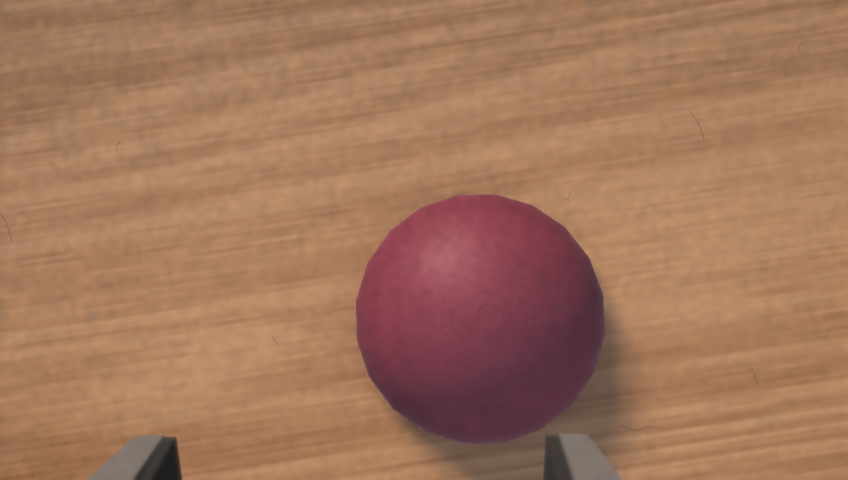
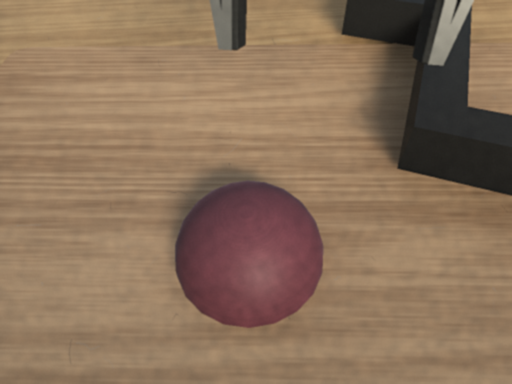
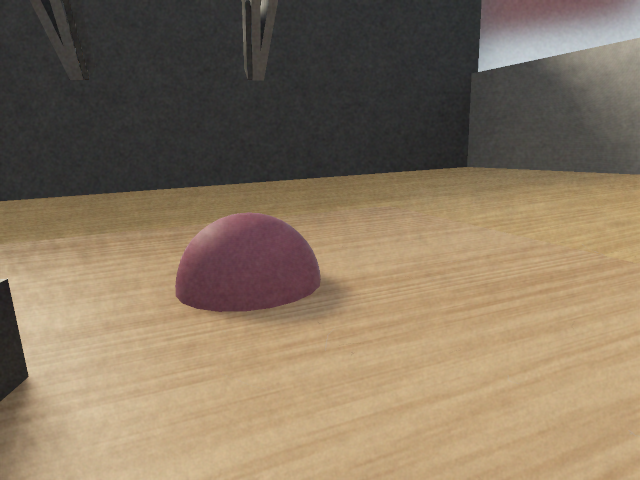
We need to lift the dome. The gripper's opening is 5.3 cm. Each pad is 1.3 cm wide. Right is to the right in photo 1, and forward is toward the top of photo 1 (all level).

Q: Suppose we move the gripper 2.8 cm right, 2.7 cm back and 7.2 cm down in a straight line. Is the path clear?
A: Yes.
